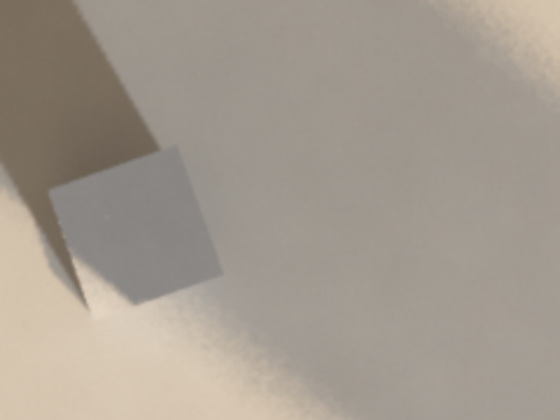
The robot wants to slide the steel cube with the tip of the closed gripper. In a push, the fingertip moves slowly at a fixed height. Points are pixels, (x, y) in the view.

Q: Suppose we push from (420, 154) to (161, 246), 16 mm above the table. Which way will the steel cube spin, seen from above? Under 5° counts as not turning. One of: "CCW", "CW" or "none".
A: CW
